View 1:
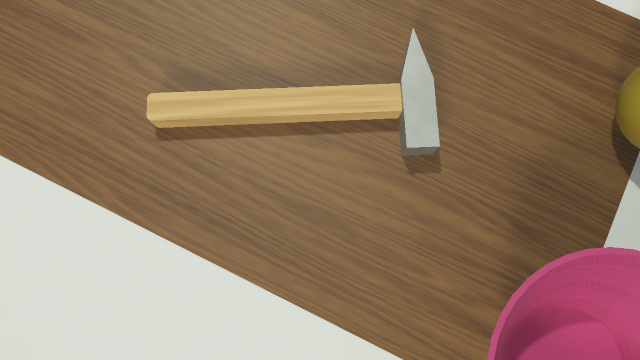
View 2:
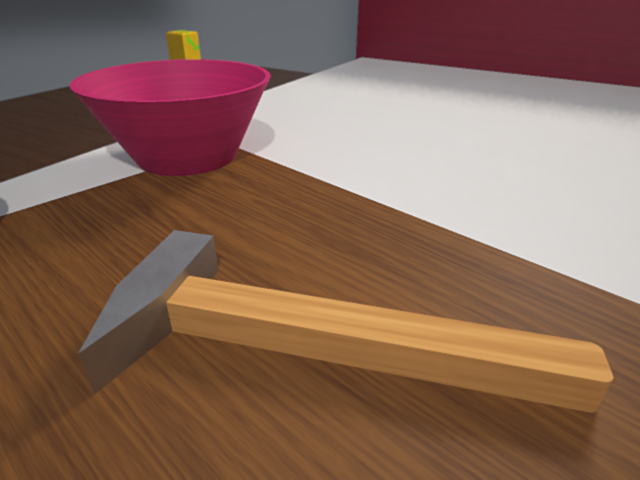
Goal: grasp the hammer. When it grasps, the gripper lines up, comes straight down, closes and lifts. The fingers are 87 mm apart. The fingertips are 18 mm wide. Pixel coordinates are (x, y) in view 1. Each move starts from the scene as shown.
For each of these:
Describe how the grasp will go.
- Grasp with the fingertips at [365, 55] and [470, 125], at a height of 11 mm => It's held firmly, and lifts cleanly.
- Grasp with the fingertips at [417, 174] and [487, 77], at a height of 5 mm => It slips out as the fingers close.
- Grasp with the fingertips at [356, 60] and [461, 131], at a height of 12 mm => It's held firmly, and lifts cleanly.
